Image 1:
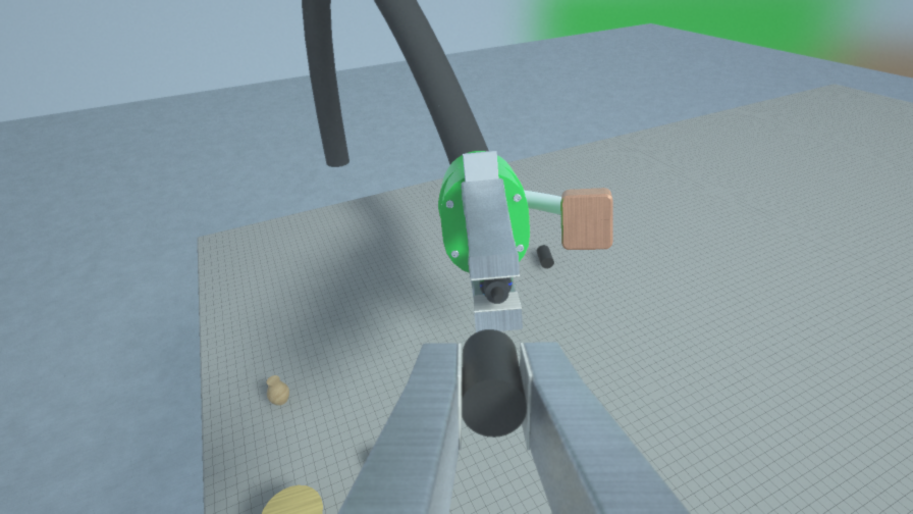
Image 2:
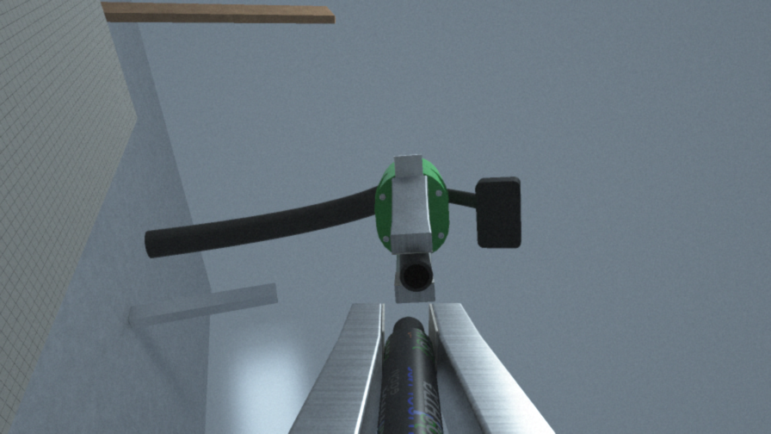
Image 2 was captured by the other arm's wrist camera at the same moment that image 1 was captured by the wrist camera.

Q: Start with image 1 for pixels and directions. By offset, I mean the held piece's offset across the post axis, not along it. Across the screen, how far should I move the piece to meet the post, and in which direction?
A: 5.8 mm to the right

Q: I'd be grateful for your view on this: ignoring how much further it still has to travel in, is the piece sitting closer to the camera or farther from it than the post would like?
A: closer

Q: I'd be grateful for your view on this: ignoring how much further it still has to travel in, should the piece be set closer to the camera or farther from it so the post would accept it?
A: farther
